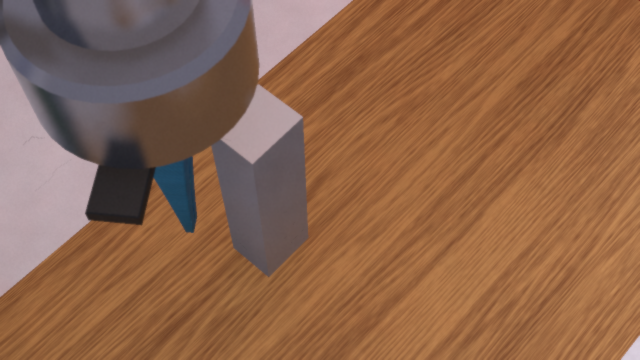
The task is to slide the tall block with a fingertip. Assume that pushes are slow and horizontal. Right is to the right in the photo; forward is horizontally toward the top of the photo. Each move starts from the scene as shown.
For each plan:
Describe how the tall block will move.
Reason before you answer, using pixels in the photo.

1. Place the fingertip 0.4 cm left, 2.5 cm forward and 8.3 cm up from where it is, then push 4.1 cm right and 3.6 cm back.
Center of mass: (264, 190)
Path: (159, 83) to (252, 156)
The push is 9.5 cm up, and the edge of the base is 1.3 cm past the center of mass.
Tipping takes table friction over about 0.1, and most tables have more.
Answer: It starts to tip over.

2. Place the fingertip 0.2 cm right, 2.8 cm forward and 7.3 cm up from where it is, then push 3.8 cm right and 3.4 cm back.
Center of mass: (264, 190)
Path: (178, 90) to (264, 157)
The push is 8.4 cm up, and the edge of the base is 1.2 cm past the center of mass.
Tipping takes table friction over about 0.1, and most tables have more.
Answer: It starts to tip over.
